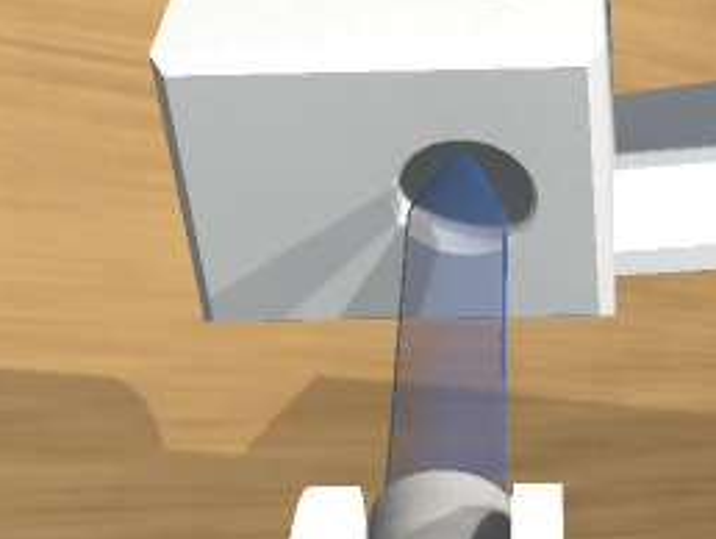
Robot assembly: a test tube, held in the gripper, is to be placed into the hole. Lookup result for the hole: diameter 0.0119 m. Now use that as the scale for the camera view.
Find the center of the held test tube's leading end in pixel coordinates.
x=459, y=161
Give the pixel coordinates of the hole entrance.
x=463, y=198
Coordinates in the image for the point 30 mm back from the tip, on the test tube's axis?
x=447, y=439
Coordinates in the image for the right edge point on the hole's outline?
x=531, y=206
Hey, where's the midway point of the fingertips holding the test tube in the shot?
x=441, y=533
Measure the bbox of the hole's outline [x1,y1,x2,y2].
[395, 144, 532, 250]
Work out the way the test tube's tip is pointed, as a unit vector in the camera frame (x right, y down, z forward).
[-0.01, -0.55, 0.83]
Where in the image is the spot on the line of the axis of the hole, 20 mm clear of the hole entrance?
x=444, y=366
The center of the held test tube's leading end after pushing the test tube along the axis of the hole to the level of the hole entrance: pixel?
x=460, y=155
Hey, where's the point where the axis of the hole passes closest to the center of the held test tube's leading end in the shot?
x=463, y=204
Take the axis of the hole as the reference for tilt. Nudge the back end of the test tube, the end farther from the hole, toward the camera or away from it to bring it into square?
Toward the camera
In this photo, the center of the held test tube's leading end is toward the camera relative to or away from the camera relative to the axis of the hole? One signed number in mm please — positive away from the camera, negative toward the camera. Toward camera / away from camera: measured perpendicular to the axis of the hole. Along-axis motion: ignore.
-4.7
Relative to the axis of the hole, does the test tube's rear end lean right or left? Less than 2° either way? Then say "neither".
Right
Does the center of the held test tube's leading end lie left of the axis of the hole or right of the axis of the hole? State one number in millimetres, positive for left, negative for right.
+0.7
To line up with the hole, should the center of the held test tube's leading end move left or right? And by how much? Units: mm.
Right, 0.7 mm
